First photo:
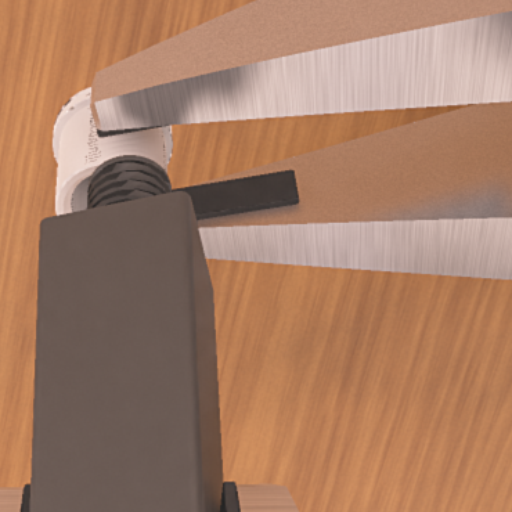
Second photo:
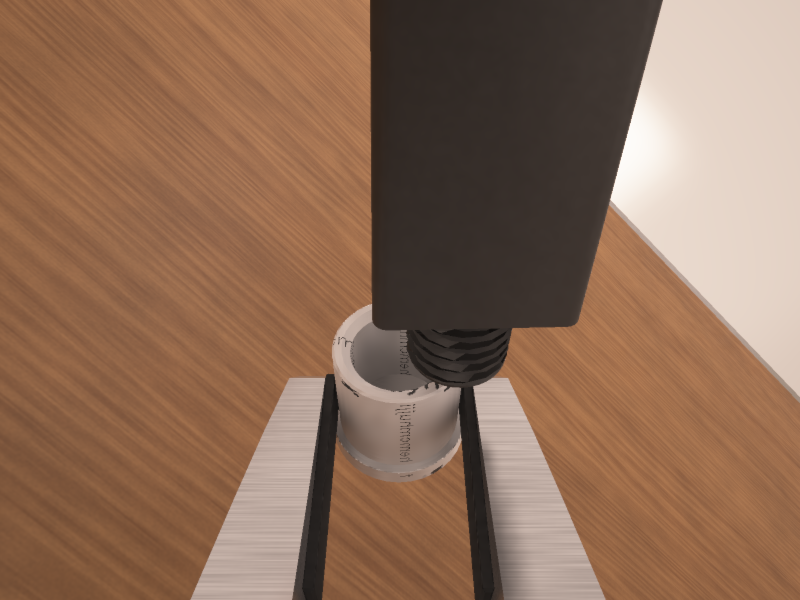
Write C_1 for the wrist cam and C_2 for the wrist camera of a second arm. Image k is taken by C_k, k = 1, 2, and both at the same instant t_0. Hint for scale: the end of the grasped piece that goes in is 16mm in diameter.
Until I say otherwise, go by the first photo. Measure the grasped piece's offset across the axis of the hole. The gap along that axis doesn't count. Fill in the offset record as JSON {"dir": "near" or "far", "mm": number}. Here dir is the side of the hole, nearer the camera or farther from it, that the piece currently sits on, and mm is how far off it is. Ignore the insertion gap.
{"dir": "near", "mm": 10.1}

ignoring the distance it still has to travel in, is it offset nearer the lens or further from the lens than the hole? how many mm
nearer the lens, 10.1 mm

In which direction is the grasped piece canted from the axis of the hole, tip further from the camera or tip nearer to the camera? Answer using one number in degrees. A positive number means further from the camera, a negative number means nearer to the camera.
0
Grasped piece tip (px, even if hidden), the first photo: (129, 187)
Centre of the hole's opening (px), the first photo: (112, 209)
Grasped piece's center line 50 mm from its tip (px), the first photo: (132, 405)
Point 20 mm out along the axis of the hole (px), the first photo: (111, 280)
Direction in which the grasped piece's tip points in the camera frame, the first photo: [-0.01, -0.78, 0.62]
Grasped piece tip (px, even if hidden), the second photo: (456, 349)
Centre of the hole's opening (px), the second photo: (398, 345)
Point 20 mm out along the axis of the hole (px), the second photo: (398, 258)
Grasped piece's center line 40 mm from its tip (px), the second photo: (482, 114)
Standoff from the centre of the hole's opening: 5.9 mm
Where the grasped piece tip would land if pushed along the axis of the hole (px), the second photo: (454, 371)
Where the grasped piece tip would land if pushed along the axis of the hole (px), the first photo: (129, 167)
